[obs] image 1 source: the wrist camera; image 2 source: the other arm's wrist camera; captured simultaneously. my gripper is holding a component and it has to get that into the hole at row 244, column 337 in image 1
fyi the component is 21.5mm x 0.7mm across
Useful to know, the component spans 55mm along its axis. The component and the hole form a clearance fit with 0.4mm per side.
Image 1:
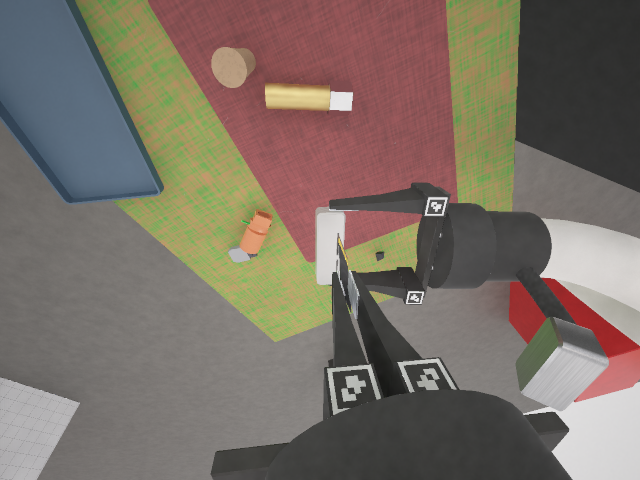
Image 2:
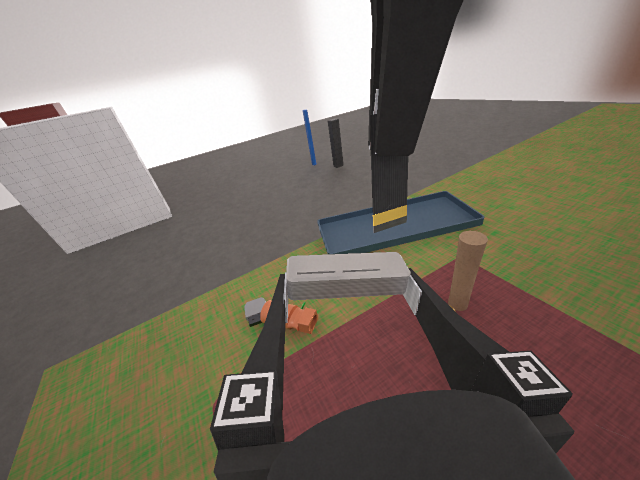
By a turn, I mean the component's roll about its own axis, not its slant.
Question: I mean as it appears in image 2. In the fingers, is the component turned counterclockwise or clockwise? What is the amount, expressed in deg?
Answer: Counterclockwise, 21 degrees
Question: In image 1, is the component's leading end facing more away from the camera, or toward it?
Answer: Away
